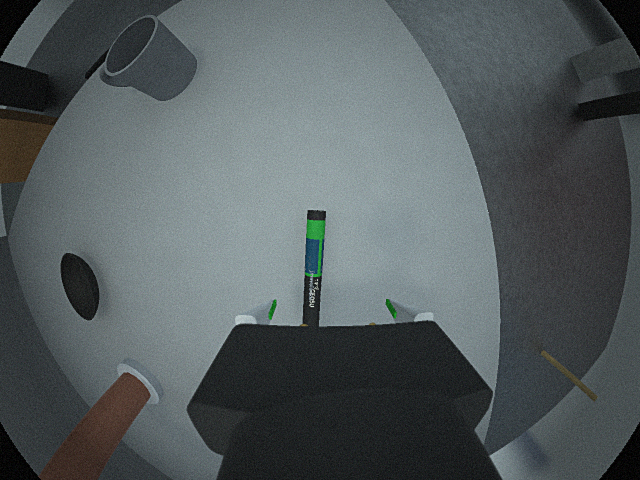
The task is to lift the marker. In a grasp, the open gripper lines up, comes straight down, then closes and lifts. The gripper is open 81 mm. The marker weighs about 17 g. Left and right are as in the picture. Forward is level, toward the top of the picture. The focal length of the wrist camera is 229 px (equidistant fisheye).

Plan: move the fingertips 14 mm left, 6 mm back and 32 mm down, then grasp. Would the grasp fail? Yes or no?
Yes

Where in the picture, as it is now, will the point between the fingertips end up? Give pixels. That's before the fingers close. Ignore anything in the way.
[313, 293]

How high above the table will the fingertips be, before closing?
20 mm

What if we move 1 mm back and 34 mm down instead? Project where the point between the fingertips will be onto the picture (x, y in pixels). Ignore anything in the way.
[329, 286]

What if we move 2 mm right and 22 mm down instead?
[332, 290]

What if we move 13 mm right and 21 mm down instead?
[346, 291]

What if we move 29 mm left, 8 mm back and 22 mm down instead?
[295, 299]

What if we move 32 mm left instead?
[287, 302]

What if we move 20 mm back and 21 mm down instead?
[330, 313]

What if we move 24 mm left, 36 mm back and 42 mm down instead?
[303, 316]

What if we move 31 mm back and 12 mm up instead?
[331, 346]
